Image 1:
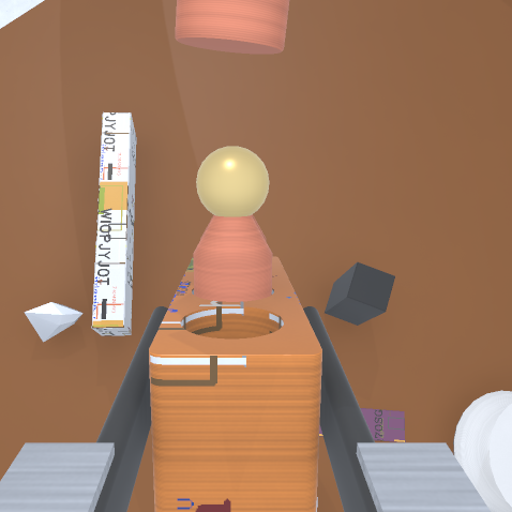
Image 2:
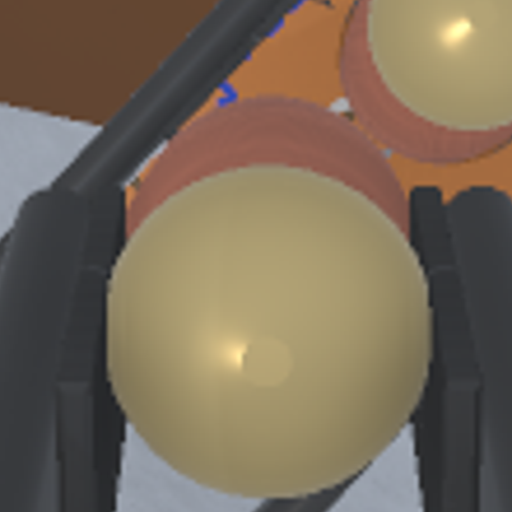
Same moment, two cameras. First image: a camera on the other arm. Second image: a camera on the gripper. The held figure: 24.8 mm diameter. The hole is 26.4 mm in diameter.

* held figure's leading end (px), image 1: (229, 46)
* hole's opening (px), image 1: (232, 320)
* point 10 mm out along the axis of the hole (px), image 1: (232, 282)
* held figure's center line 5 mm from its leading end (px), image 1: (231, 22)
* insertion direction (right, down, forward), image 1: [0.00, 0.98, 0.20]
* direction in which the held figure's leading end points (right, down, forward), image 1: [-0.10, 0.95, 0.31]
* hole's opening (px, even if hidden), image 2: (274, 242)
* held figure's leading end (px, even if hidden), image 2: (271, 231)
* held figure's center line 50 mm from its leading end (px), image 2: (268, 330)
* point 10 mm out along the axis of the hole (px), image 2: (275, 241)
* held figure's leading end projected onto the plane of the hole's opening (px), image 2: (270, 240)
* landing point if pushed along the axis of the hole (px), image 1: (230, 321)
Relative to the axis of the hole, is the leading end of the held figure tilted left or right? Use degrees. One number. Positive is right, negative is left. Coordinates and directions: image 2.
0
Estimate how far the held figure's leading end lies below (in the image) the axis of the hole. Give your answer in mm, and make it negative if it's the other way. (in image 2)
-0.2
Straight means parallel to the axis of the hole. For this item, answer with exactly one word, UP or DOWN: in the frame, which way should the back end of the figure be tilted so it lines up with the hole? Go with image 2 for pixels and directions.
UP
